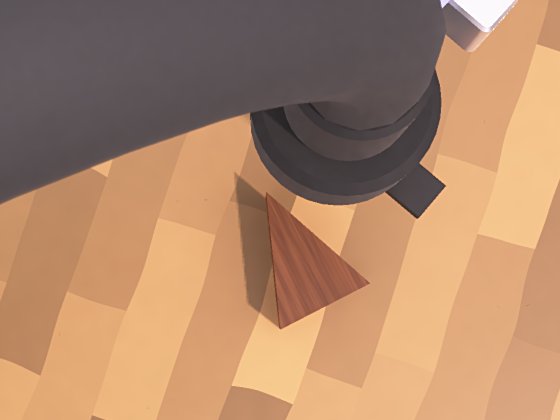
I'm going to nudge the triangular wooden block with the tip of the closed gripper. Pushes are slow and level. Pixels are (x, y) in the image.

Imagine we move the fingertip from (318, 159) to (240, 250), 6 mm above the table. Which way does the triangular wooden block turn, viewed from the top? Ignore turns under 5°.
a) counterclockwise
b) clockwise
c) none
a
